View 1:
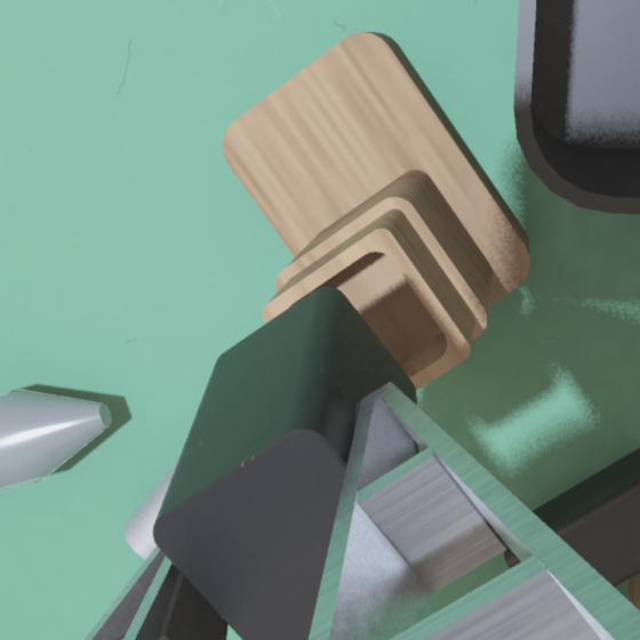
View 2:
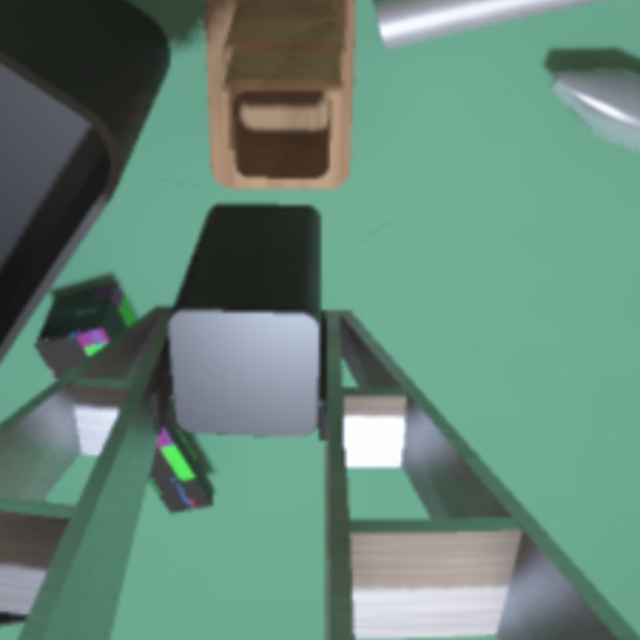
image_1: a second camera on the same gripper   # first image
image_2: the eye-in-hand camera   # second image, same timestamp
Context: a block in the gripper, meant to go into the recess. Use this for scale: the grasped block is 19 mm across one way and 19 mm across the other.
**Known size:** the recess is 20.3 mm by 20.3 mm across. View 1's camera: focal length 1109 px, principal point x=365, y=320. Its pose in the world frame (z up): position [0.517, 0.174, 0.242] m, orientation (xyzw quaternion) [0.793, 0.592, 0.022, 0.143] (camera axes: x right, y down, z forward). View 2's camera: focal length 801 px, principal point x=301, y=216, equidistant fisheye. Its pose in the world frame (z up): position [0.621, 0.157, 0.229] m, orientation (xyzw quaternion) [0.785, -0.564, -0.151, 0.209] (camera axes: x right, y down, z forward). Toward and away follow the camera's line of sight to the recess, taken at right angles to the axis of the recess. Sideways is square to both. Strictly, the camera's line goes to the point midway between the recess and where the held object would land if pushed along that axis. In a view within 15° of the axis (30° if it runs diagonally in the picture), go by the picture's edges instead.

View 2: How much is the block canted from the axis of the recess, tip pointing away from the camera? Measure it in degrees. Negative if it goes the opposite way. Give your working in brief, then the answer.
If it were straight, the block would be seen about 33° from end-on
It's seen about 24° from end-on
Its tail end leans 33 - 24 = 9° towards the camera, so its tip points away from the camera
Answer: +9
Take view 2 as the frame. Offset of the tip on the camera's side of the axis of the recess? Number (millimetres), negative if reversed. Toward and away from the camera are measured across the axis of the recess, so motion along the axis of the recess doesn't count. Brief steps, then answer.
View 2: tip at x=264, y=256, recess at x=282, y=135
View 1: tip at x=316, y=380, recess at x=365, y=331
Let g be the gap along the axis, d the offset away from view 2's camera, and s the offset to the right in view 2
s ≈ -2.0 mm
In view 2 it looks 20.4 mm out along the axis: 0.41 g + 0.91 d + 0.01 s = 20.4
In view 1 it looks 8.1 mm out along the axis: 0.29 g - 0.5 d + 0.81 s = 8.1
Solving: g = 40.6 mm, d = 4.1 mm
Answer: -4.1
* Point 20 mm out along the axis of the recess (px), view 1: x=346, y=368
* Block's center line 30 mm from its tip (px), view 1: x=295, y=507
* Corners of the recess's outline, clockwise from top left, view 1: x=277, y=314, x=380, y=243, x=455, y=349, x=351, y=415
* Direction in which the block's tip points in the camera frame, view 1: [0.02, -0.36, 0.93]
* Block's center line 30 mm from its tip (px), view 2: x=249, y=346
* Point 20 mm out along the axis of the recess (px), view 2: x=280, y=179
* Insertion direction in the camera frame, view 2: [0.00, -0.50, 0.87]
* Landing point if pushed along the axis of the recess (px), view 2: x=272, y=153
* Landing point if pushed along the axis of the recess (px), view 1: x=361, y=302
